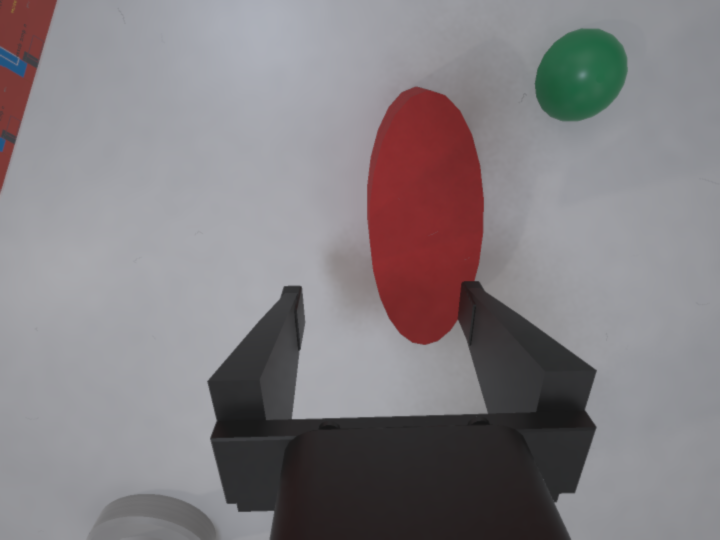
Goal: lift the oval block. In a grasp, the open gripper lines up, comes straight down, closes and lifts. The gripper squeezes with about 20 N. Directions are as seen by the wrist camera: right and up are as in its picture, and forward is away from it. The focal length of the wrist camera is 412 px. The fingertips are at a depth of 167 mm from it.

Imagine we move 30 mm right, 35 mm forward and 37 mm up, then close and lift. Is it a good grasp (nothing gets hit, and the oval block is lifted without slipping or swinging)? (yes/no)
no

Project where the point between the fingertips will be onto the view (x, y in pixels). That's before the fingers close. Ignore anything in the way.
(439, 222)

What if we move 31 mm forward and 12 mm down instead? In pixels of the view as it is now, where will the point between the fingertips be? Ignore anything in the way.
(378, 322)

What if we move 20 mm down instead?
(381, 351)

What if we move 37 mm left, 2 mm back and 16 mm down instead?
(290, 343)
